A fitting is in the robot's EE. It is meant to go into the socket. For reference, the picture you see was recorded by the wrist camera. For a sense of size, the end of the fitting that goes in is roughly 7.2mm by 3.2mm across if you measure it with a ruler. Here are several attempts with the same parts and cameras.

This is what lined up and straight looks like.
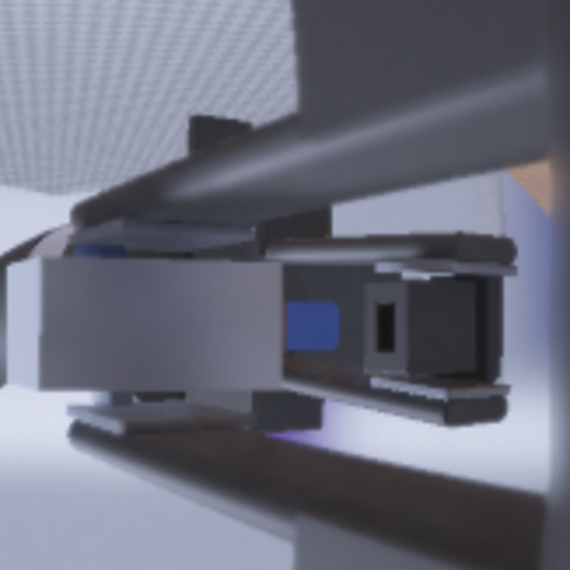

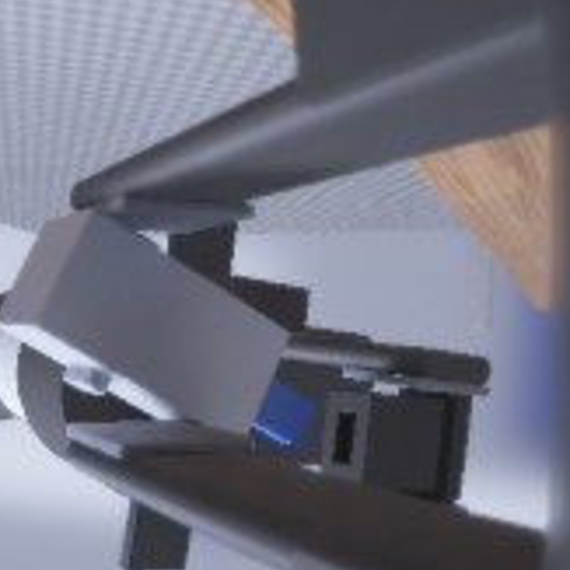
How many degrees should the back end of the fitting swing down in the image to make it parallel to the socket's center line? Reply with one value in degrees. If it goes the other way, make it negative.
20

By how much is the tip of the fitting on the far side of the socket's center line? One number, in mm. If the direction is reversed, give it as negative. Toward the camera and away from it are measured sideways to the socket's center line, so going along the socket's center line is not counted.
3.2

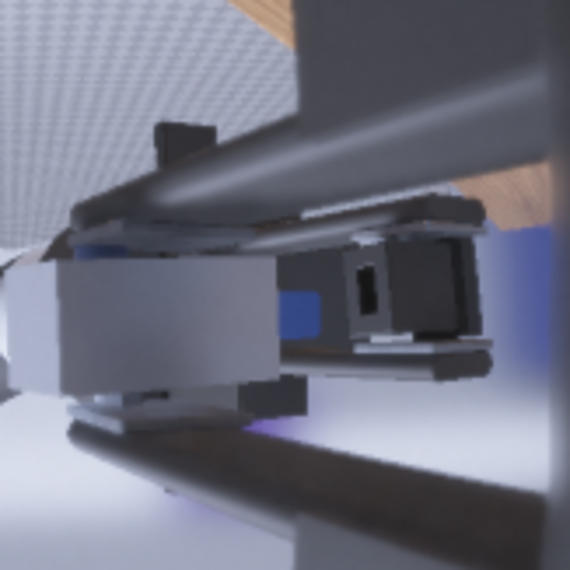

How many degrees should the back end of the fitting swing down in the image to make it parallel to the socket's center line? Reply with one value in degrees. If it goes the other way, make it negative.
-1

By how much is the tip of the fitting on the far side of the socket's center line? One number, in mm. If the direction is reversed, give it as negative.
0.4

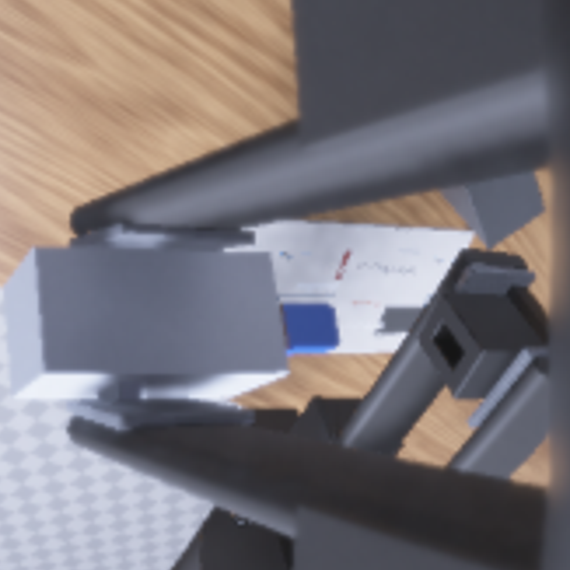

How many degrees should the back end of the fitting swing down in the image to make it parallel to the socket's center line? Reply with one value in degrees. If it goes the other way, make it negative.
-1

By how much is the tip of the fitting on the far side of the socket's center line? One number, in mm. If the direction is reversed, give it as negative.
-0.8

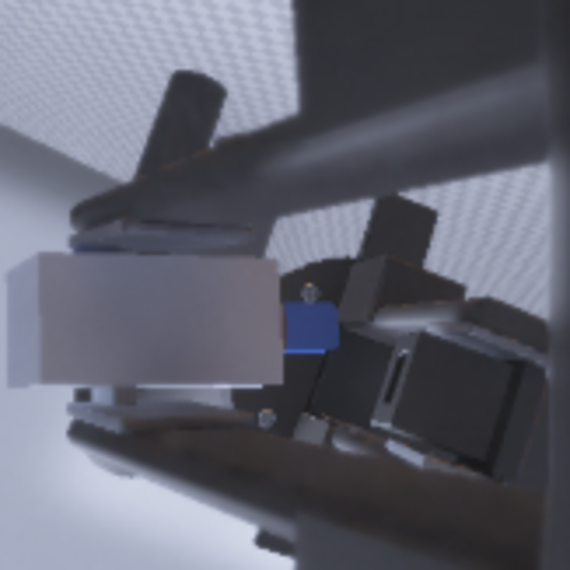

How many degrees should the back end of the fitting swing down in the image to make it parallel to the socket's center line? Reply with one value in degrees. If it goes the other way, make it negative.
-16

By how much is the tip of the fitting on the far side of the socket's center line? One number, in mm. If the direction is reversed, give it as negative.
1.9

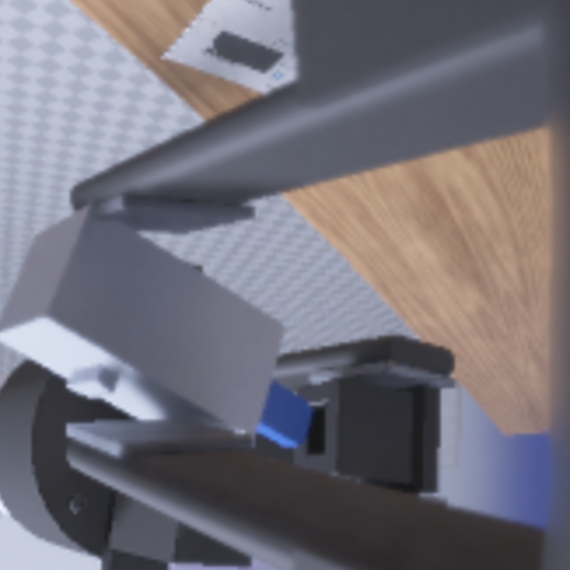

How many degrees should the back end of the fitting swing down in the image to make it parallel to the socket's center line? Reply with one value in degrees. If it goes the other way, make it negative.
16

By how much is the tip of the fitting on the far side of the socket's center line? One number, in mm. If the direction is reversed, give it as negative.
0.0

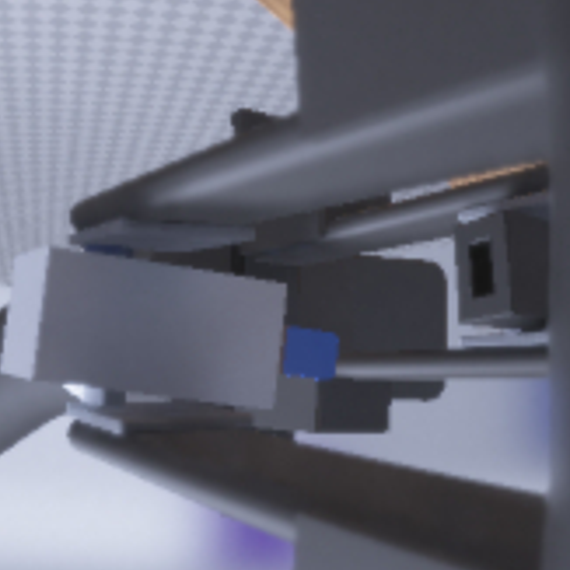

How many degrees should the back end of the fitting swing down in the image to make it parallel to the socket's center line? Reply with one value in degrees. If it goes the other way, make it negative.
4

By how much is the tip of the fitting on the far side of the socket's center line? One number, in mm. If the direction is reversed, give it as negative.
17.9

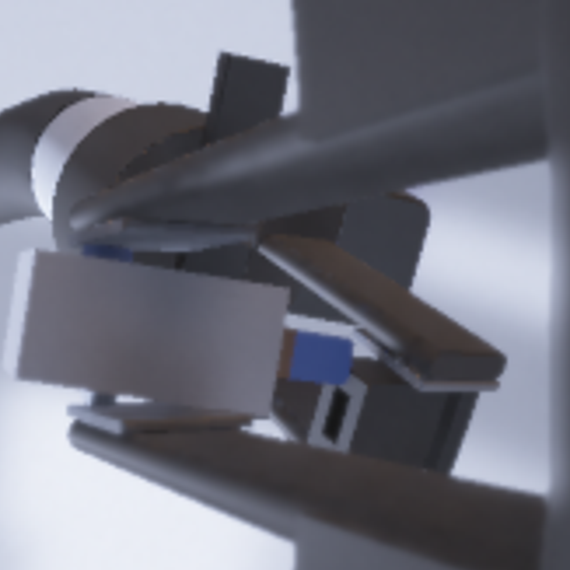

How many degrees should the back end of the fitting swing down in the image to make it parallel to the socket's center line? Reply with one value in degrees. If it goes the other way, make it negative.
5

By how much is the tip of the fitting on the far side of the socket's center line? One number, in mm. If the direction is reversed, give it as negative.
-3.1
